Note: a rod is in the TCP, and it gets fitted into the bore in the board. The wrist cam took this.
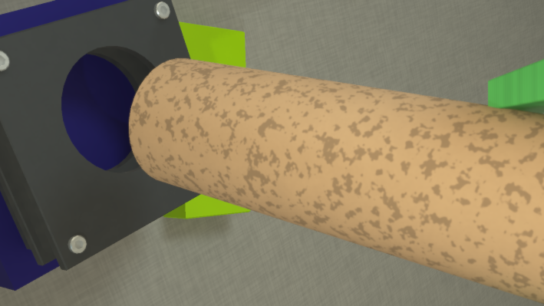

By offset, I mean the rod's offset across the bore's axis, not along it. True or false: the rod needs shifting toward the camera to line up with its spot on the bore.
False
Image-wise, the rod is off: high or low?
Low
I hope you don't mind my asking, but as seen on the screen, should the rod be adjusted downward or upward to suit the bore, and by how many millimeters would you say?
Upward, 4.8 mm
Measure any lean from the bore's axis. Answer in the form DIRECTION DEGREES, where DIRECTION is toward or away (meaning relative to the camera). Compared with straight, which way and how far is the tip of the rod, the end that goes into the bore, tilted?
toward 5
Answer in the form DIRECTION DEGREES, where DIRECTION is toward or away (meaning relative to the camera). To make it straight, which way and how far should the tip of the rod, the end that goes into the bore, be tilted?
away 5
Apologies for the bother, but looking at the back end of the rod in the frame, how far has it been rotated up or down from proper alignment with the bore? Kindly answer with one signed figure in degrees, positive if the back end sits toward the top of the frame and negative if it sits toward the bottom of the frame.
-13°
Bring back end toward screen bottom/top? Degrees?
Toward screen top, 13°
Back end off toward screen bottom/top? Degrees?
Toward screen bottom, 13°
